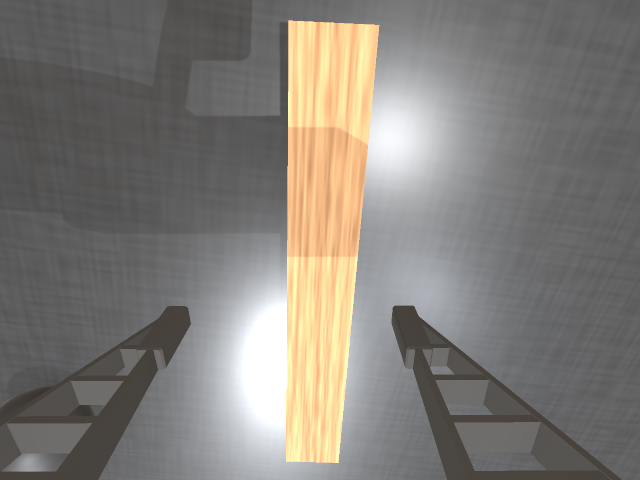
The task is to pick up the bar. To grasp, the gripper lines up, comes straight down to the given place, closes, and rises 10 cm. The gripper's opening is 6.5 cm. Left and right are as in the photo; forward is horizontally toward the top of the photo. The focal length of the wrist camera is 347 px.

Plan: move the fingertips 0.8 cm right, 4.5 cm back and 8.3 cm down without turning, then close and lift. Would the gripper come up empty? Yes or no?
No

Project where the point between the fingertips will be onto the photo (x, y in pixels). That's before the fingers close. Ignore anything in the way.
(317, 296)

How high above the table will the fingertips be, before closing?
2.1 cm

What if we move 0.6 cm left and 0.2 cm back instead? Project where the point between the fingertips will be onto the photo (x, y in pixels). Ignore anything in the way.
(273, 319)

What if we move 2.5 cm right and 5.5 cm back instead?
(361, 435)

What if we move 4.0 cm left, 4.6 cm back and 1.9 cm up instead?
(166, 468)

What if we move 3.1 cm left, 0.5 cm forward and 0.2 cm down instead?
(195, 300)

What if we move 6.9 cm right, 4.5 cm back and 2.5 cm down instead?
(455, 368)

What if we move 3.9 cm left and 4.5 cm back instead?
(190, 415)

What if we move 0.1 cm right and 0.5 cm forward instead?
(293, 301)
